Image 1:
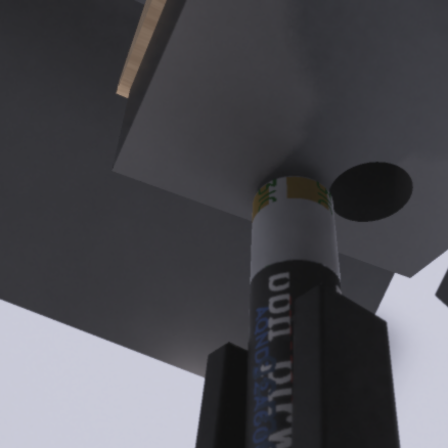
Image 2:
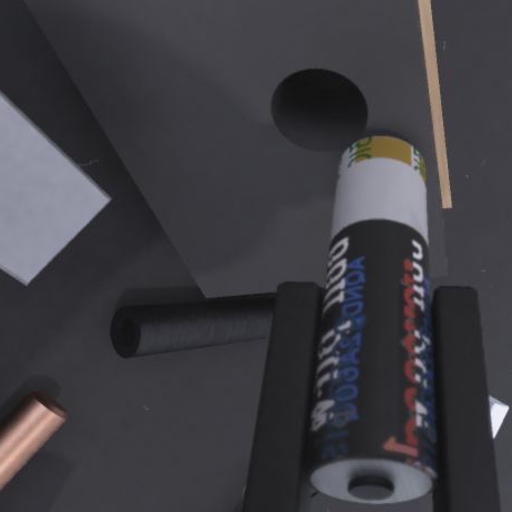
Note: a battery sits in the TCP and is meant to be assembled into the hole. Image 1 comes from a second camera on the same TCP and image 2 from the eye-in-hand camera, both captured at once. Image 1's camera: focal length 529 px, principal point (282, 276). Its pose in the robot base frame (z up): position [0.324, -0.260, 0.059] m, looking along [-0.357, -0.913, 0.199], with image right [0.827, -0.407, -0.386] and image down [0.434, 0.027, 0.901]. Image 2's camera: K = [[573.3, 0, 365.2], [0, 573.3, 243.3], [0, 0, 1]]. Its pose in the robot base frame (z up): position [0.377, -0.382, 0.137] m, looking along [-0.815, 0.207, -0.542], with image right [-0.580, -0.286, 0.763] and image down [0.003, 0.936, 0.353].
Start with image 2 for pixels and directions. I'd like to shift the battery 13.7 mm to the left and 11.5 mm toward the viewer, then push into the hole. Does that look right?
Yes. It's already straight, so go ahead.
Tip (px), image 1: (292, 204)
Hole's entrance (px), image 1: (370, 193)
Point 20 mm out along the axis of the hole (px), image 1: (382, 263)
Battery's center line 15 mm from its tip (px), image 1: (294, 255)
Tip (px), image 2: (381, 169)
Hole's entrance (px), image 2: (319, 112)
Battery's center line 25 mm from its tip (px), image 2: (378, 259)
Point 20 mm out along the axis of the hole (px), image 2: (309, 177)
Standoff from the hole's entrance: 1.7 mm
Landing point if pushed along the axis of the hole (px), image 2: (381, 164)
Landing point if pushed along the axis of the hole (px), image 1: (292, 199)
